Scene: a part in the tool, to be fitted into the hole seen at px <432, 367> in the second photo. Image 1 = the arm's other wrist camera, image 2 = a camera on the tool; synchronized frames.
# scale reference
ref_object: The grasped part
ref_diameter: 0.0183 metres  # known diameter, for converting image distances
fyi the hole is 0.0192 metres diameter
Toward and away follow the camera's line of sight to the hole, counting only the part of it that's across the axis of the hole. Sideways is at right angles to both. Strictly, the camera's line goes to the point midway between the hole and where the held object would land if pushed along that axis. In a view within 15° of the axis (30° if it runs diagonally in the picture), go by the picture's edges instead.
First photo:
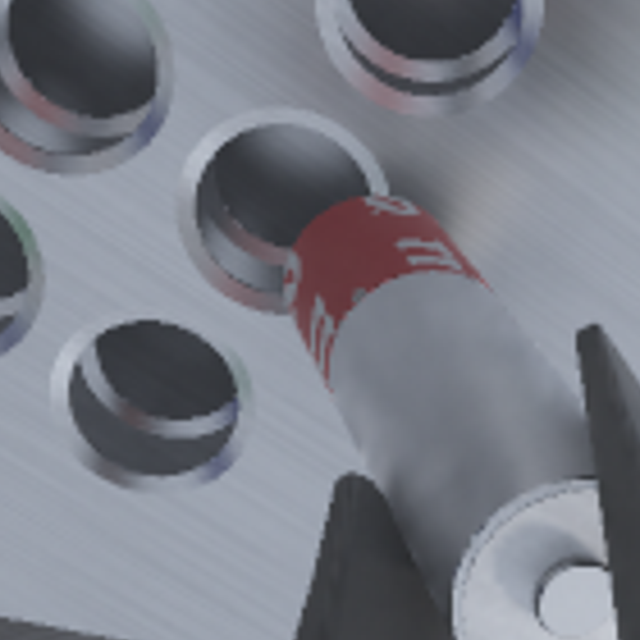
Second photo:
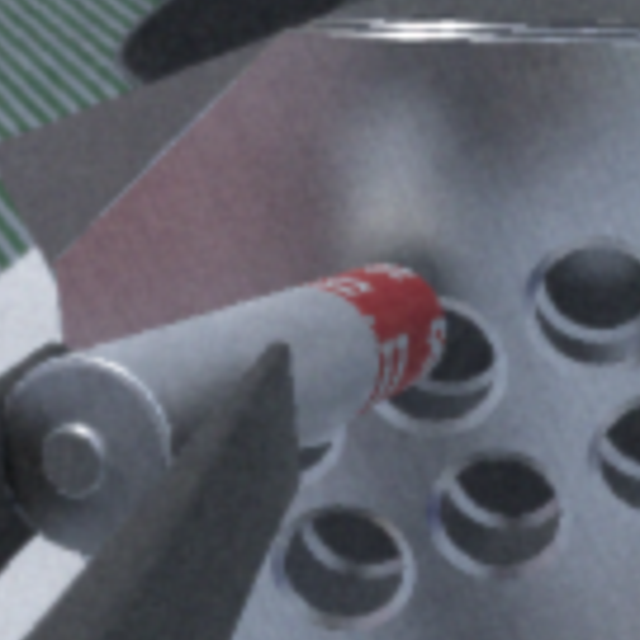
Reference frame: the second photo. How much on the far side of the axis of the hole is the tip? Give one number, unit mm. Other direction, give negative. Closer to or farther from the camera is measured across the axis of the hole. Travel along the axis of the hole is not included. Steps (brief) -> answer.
The second photo: tip at (386, 326), hole at (432, 367)
The first photo: tip at (370, 278), hole at (283, 214)
Let g be the gap along the axis, d the offset away from the second photo's camera, and s the offset to the right in the second photo
s ≈ -8.8 mm
In the second photo it looks -3.0 mm out along the axis: 0.41 g + 0.91 d + 0.05 s = -3.0
In the first photo it looks 3.7 mm out along the axis: 0.32 g - 0.86 d + 0.4 s = 3.7
Solving: g = 6.8 mm, d = -5.9 mm
So: -5.9
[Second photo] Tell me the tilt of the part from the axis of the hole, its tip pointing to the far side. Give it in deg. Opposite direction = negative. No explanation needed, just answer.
+3
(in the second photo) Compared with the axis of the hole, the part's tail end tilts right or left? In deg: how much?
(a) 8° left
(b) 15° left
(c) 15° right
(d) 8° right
b
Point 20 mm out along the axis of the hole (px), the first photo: (264, 277)
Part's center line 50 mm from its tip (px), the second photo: (181, 414)
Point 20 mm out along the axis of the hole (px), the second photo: (408, 423)
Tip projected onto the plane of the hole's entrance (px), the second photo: (396, 310)
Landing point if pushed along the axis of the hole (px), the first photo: (373, 257)
